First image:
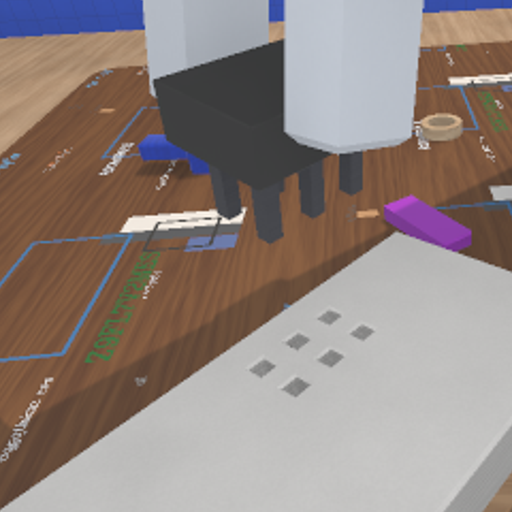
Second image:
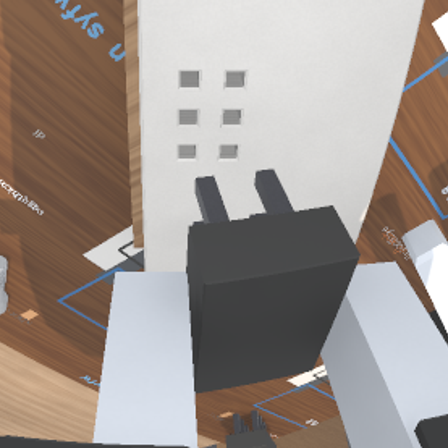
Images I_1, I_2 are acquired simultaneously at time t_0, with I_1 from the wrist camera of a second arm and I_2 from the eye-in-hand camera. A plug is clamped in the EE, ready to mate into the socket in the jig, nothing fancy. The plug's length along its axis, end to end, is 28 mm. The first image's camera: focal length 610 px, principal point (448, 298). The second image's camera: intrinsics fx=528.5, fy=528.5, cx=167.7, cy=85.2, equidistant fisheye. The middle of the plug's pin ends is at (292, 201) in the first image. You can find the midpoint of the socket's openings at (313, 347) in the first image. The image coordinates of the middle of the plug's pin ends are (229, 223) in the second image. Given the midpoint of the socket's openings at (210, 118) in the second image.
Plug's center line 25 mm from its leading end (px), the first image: (283, 90)
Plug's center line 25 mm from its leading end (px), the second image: (263, 320)
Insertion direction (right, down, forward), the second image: [0.00, -0.52, 0.86]
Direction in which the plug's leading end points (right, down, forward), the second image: [-0.16, -0.51, 0.85]
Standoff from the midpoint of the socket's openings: 41.5 mm
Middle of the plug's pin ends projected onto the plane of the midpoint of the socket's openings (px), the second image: (214, 111)
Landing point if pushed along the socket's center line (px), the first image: (322, 344)
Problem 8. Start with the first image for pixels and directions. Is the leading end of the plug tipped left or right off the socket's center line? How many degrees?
Left, 6 degrees
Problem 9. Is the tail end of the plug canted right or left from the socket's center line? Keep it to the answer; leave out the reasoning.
Right
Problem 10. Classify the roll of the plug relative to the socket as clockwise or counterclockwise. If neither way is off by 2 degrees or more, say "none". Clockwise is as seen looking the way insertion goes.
none
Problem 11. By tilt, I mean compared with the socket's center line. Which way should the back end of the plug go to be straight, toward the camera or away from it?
Away from the camera, by 7°.
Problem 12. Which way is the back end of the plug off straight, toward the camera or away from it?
Toward the camera, by 7°.
